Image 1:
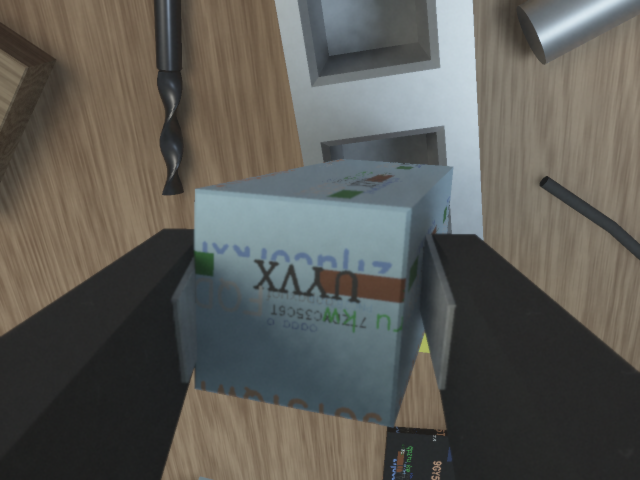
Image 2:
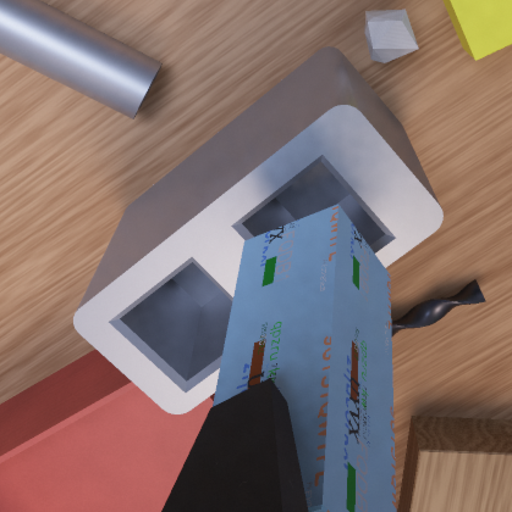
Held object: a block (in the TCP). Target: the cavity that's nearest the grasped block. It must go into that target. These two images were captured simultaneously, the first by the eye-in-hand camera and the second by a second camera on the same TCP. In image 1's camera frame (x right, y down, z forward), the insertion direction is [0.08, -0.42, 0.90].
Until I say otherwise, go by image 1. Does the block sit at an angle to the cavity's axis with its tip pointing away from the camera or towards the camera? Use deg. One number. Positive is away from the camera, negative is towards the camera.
+15.1
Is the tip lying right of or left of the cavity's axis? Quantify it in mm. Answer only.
right, 0.5 mm
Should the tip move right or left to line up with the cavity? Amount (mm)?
left, 0.5 mm
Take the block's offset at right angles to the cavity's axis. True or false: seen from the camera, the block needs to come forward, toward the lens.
True
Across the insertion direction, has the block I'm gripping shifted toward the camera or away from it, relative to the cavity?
It has shifted away from the camera.
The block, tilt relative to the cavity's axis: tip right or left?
right
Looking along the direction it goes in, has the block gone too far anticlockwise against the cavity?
No
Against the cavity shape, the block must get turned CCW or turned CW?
CCW
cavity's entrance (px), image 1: (388, 191)
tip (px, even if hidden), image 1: (392, 217)
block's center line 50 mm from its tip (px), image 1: (343, 261)
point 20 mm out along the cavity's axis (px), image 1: (390, 219)
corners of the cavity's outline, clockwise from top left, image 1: (328, 148), (437, 133), (444, 233), (343, 244)
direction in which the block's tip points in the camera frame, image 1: [0.28, -0.18, 0.94]
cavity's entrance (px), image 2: (314, 231)
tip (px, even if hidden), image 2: (318, 256)
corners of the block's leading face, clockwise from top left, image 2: (247, 240), (337, 204), (387, 272), (300, 303)
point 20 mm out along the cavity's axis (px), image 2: (316, 266)
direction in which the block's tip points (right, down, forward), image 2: [0.07, -0.60, 0.80]
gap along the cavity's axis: 16.6 mm
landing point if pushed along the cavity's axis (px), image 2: (315, 229)
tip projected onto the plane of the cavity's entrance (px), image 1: (390, 194)
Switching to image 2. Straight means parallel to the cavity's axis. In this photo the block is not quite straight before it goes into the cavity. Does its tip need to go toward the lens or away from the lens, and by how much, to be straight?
Away from the lens, 17.0°
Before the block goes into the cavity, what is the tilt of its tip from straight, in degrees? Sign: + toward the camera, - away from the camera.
+17.0°
